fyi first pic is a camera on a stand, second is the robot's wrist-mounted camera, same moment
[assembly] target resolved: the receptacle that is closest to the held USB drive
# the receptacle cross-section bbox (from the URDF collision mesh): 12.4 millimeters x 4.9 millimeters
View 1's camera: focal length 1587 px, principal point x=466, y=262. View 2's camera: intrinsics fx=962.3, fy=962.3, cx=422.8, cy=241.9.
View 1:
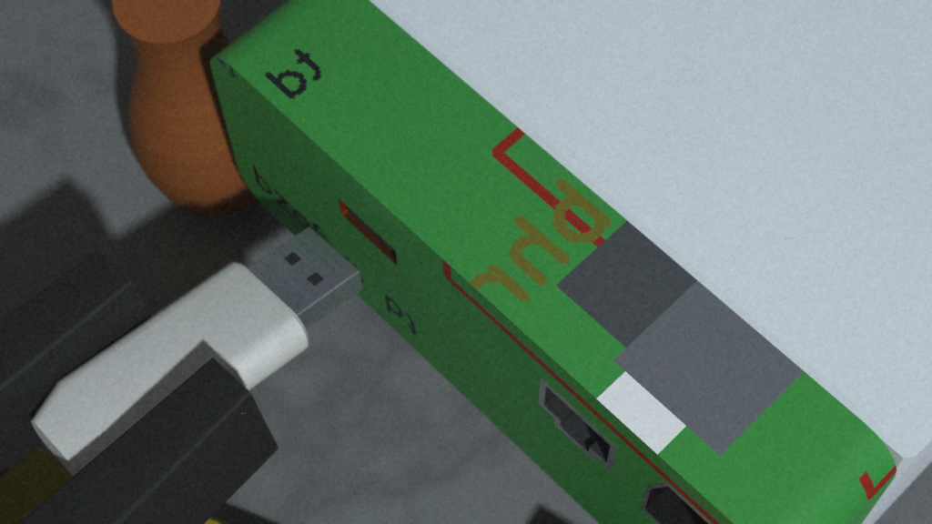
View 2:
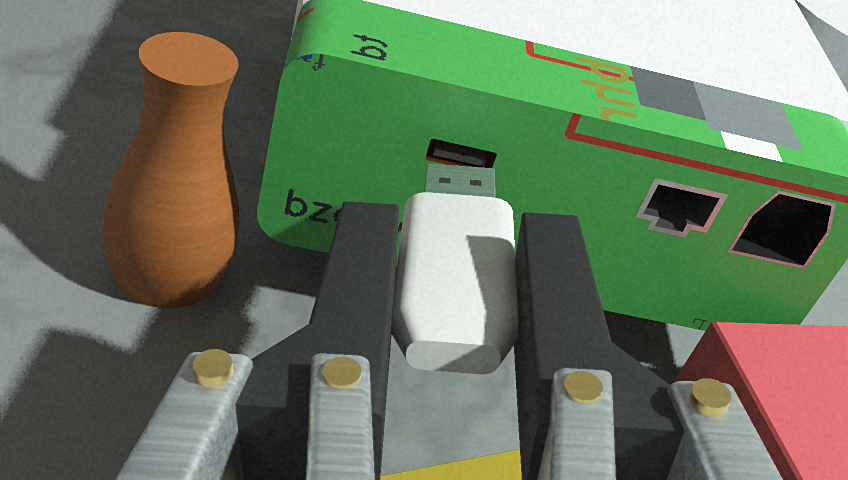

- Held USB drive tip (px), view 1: x=336, y=257
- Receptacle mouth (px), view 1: x=367, y=232
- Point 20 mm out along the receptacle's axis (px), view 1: x=266, y=318
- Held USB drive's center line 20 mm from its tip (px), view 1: x=227, y=333
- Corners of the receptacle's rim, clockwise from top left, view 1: x=338, y=197, x=395, y=250, x=397, y=265, x=340, y=213
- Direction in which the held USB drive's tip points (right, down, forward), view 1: [0.74, -0.55, 0.39]
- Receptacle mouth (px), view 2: x=460, y=156
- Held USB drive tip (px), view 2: x=459, y=176
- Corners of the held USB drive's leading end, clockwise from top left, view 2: x=426, y=162, x=495, y=167, x=492, y=189, x=425, y=184
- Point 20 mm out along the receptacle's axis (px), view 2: x=460, y=226
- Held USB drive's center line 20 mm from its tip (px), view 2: x=457, y=239
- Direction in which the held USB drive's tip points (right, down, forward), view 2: [0.05, -0.56, 0.83]
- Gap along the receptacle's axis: 6.2 mm
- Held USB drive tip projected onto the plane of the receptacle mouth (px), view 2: x=459, y=156
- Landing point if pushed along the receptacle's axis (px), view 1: x=366, y=231
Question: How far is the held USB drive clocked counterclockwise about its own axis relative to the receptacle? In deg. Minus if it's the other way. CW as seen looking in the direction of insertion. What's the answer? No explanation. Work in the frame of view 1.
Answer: 11.0
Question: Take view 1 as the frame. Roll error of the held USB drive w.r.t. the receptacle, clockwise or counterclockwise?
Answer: Counterclockwise
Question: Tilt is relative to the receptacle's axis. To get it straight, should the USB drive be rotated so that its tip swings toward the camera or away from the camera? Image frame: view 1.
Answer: Toward the camera
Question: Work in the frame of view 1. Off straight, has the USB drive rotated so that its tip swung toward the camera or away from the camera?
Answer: Away from the camera
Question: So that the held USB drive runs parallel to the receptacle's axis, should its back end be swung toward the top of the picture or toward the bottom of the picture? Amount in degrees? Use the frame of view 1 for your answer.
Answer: 4.8° down
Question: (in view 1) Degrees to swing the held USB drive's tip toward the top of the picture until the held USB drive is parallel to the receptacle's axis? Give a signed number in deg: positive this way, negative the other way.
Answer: 4.8
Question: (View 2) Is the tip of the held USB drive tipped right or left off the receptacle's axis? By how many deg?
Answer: 1.0° right
